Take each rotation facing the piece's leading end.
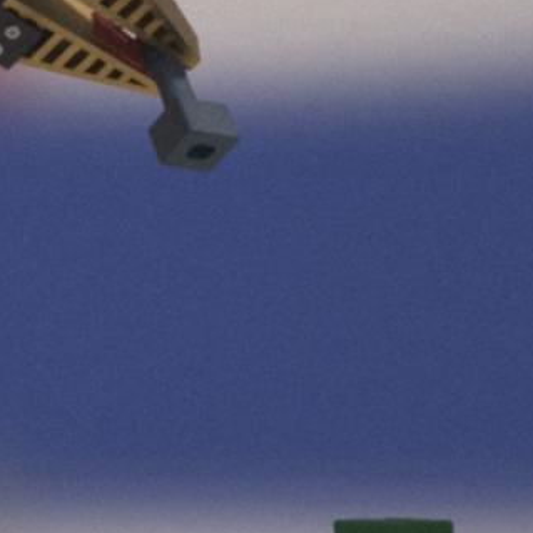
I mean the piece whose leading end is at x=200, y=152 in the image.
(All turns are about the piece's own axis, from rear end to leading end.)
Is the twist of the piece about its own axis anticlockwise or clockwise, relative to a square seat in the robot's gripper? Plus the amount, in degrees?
Anticlockwise, 12 deg
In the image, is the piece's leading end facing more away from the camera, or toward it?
Toward
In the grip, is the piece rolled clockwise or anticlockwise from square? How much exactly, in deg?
Anticlockwise, 12 deg
